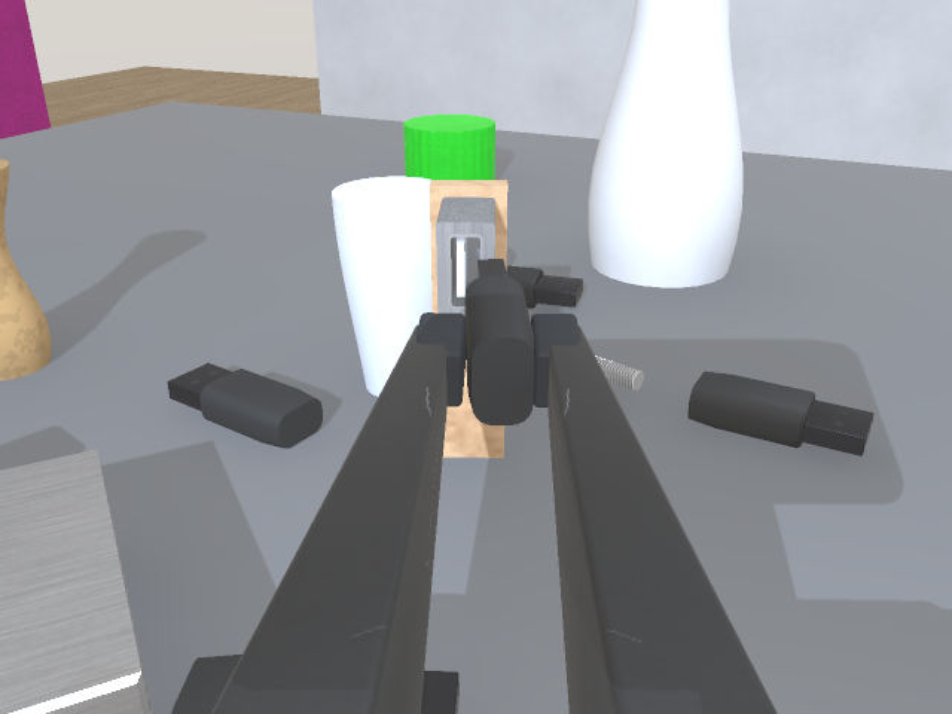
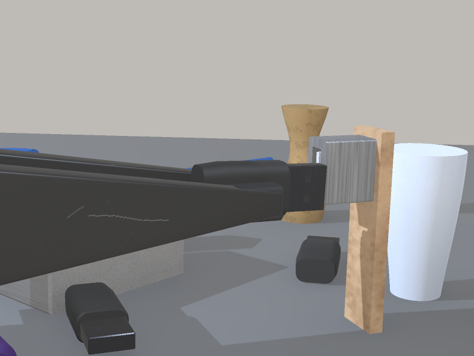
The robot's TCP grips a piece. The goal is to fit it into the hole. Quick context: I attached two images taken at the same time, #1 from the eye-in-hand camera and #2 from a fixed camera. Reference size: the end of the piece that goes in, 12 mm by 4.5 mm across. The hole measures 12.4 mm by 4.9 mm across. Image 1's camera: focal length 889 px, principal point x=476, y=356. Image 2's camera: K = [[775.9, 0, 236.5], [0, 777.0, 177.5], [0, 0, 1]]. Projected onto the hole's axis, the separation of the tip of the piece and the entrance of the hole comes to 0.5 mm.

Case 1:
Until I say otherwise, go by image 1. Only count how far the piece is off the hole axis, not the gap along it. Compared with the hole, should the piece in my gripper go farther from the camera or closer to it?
It should go closer to the camera.

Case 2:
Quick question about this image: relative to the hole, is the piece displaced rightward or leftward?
It's displaced rightward.

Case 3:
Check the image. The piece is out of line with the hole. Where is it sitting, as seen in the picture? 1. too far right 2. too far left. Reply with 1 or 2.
1

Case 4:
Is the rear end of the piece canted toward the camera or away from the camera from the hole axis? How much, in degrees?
toward, 2°

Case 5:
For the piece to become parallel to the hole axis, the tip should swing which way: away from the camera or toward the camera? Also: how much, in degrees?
toward, 2°

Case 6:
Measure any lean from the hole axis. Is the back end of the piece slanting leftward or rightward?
It slants rightward.

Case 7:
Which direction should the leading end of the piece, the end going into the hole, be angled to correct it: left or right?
right
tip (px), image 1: x=490, y=292
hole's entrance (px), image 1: x=465, y=272
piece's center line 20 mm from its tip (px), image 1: x=496, y=337
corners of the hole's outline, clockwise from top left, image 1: x=450, y=236, x=480, y=237, x=480, y=306, x=451, y=306
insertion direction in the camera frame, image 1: [0.03, -0.43, 0.90]
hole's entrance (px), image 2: x=316, y=170
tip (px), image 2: x=321, y=186
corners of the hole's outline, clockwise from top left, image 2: x=312, y=146, x=321, y=149, x=319, y=194, x=310, y=191
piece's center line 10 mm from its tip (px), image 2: x=288, y=187
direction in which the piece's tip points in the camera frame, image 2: [0.90, -0.03, 0.43]
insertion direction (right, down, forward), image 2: [0.92, -0.05, 0.38]
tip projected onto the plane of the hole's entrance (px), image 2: x=322, y=186
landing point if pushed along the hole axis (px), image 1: x=490, y=291

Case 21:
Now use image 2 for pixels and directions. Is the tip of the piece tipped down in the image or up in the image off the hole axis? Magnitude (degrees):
down, 1°
